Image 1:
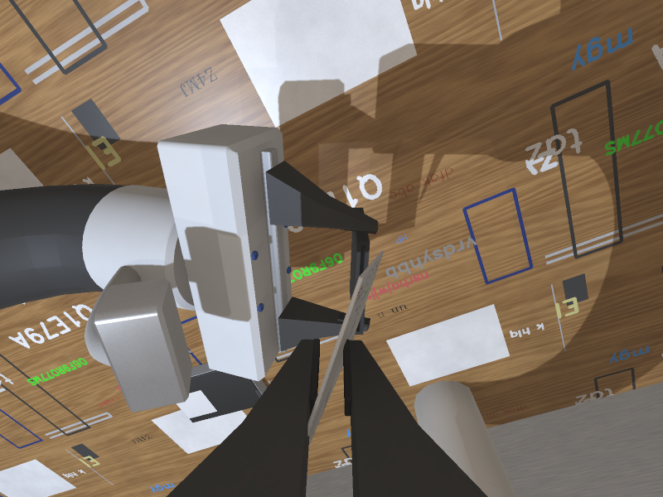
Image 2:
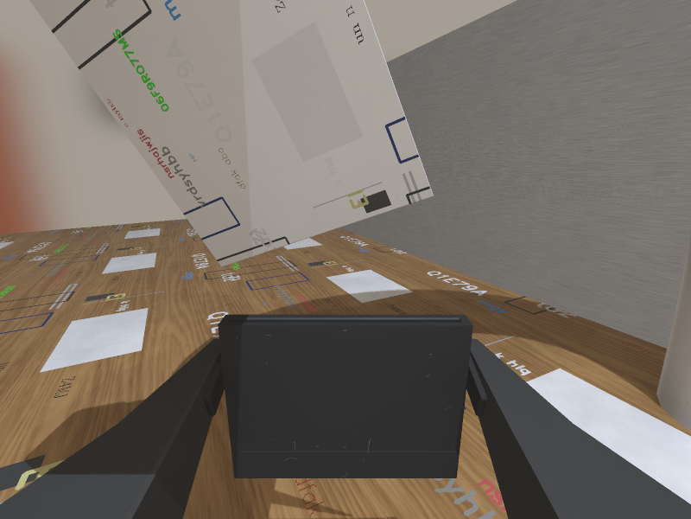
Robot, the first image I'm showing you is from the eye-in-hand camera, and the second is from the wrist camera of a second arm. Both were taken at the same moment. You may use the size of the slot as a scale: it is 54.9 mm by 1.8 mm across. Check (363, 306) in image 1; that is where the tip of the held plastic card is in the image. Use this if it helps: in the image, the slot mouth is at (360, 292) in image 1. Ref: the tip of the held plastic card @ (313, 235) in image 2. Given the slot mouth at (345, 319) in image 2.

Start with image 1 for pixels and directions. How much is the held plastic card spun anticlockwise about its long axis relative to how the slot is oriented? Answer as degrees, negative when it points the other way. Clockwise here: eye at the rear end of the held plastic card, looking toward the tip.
-15
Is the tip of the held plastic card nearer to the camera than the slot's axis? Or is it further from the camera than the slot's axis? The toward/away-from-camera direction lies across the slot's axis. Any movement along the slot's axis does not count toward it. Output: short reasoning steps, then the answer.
Image 1: tip at (363, 306), slot at (360, 292)
Image 2: tip at (313, 235), slot at (345, 319)
Let g be the gap along the axis, d the offset away from image 1's camera, and s the offset to the right in image 1
s ≈ 0.7 mm
In image 1 it looks 6.5 mm out along the axis: 0.59 g + 0.81 d = 6.5
In image 2 it looks 18.4 mm out along the axis: 0.9 g + 0.06 d + 0.42 s = 18.4
Solving: g = 20.6 mm, d = -7.0 mm
Answer: nearer
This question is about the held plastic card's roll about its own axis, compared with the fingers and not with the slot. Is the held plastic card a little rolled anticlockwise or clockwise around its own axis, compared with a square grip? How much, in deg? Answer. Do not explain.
18 degrees clockwise
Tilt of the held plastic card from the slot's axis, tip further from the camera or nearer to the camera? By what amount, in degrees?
27 degrees further
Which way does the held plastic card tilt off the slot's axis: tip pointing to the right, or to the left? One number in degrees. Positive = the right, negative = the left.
+8
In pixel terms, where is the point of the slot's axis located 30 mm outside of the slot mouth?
(364, 332)
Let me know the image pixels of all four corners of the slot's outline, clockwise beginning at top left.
(361, 246), (365, 246), (359, 331), (356, 330)
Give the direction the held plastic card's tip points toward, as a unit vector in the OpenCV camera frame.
[0.20, -0.06, 0.98]
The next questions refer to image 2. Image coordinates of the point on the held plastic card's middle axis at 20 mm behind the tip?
(267, 151)
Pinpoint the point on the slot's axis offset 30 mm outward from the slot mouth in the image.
(345, 192)
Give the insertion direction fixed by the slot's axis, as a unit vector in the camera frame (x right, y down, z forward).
[0.00, 0.96, 0.27]
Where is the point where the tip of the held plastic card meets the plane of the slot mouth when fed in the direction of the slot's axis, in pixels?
(316, 320)
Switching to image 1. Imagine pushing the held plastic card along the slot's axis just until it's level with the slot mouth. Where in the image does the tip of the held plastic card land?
(360, 280)
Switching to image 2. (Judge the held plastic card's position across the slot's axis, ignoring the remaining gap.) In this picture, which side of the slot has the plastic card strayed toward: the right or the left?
It has strayed toward the left.
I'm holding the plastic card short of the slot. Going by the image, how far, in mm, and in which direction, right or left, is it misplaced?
7.0 mm, left
